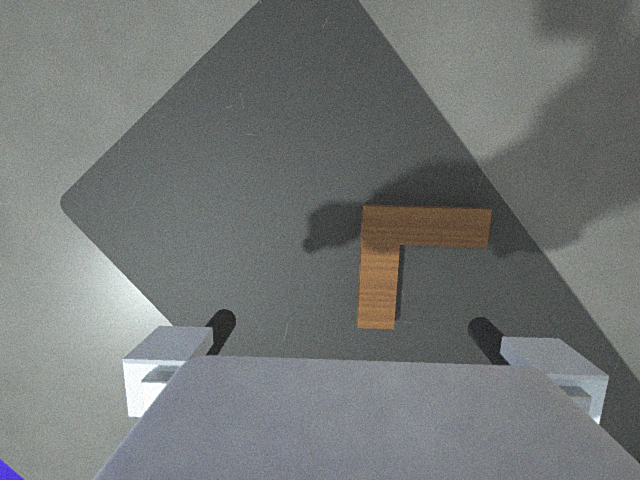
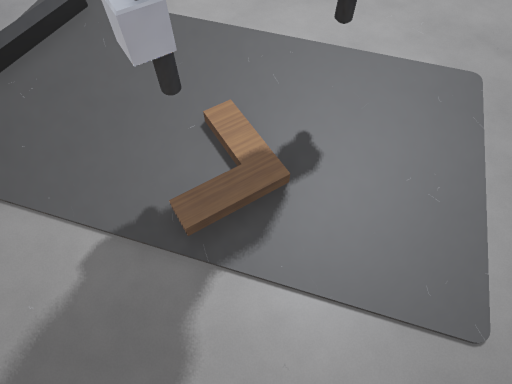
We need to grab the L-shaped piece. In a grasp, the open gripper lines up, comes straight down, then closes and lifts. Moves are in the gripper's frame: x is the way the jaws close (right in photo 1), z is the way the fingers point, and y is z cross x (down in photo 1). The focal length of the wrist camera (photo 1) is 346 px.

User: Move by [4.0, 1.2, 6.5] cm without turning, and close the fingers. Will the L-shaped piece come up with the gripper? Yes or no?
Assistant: Yes
